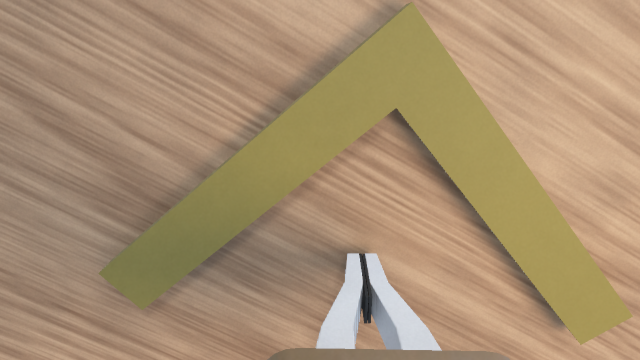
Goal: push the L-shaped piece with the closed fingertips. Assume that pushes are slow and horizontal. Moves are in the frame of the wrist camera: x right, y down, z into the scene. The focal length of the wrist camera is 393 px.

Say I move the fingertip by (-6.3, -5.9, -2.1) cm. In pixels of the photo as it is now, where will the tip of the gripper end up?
(194, 114)

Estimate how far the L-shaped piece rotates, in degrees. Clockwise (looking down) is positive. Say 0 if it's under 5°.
16

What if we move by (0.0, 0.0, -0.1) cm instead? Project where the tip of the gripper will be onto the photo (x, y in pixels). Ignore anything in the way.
(361, 266)

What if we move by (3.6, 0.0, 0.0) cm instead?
(447, 265)

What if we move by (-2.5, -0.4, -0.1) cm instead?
(301, 256)
